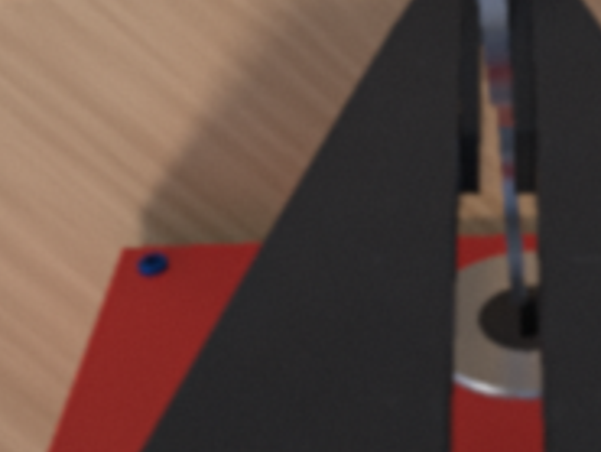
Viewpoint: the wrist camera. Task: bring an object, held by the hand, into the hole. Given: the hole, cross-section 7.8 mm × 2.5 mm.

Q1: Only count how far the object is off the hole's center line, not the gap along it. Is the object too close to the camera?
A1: No.
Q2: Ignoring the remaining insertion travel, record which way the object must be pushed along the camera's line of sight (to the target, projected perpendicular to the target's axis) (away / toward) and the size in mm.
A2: Toward, 1 mm
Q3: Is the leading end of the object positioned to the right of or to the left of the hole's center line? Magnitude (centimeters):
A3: 0.1 cm left
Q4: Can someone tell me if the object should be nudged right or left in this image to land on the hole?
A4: It should be nudged right.
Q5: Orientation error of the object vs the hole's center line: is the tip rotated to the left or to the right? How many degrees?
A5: 3 deg right
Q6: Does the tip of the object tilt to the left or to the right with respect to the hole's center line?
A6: Right
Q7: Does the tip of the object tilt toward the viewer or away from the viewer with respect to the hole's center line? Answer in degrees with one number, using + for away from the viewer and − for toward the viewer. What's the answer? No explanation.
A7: -8
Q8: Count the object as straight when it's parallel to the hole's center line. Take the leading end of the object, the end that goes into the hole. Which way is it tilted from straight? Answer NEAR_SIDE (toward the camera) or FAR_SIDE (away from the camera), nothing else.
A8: NEAR_SIDE
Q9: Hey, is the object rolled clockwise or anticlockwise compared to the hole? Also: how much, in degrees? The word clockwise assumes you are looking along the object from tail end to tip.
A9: 0 deg
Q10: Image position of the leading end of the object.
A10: (518, 300)
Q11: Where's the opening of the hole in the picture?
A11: (529, 317)
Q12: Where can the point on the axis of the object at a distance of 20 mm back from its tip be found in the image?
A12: (507, 155)
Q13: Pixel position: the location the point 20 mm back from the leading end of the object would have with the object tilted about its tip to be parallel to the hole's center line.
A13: (515, 166)
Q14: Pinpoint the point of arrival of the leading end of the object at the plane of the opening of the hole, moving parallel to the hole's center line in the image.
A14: (518, 310)
